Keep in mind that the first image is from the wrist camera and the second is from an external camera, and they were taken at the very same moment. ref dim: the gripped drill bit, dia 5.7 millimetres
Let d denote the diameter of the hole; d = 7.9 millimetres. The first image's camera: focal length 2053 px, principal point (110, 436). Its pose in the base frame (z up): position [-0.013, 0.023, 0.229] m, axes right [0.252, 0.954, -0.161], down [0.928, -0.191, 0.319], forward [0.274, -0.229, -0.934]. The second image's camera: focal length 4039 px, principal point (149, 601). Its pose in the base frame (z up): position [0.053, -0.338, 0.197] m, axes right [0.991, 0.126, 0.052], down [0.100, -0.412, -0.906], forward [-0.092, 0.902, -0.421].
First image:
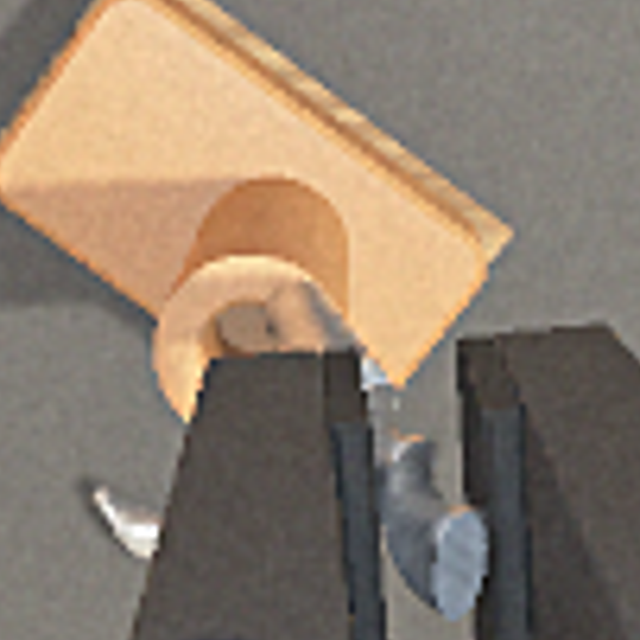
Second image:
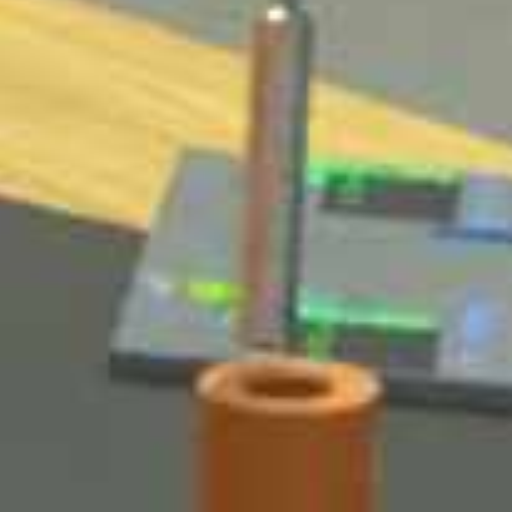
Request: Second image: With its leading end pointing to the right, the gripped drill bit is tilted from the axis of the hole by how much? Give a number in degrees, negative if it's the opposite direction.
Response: -2

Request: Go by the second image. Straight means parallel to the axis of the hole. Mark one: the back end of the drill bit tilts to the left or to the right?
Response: right

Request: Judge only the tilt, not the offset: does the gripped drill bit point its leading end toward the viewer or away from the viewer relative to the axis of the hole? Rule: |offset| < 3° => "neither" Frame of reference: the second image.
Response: Toward

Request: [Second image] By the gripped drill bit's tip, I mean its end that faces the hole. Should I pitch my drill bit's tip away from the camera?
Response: Yes.

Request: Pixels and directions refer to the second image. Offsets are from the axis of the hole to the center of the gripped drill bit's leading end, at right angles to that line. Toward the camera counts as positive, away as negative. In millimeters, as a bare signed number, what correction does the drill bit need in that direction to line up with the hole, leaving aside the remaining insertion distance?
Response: 5

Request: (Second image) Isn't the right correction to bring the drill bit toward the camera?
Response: Yes
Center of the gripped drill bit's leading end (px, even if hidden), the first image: (297, 313)
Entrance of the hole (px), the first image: (250, 351)
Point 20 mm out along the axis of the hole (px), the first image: (237, 411)
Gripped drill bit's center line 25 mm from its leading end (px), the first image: (341, 381)
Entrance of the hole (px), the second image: (288, 384)
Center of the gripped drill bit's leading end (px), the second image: (264, 345)
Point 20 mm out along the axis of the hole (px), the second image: (293, 166)
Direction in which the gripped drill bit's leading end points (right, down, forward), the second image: [-0.05, 0.97, 0.22]
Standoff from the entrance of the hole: 2 mm
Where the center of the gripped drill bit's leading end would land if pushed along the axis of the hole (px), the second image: (263, 367)
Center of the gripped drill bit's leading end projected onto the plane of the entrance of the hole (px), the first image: (298, 308)

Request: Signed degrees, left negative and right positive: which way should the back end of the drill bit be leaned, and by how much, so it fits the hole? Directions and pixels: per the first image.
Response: -9°

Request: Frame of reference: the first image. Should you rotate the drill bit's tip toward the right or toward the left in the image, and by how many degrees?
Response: Toward the right, 9°

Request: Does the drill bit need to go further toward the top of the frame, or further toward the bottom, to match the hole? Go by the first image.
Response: Further toward the bottom

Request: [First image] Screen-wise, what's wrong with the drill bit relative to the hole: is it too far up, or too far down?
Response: It's too far up on the screen.
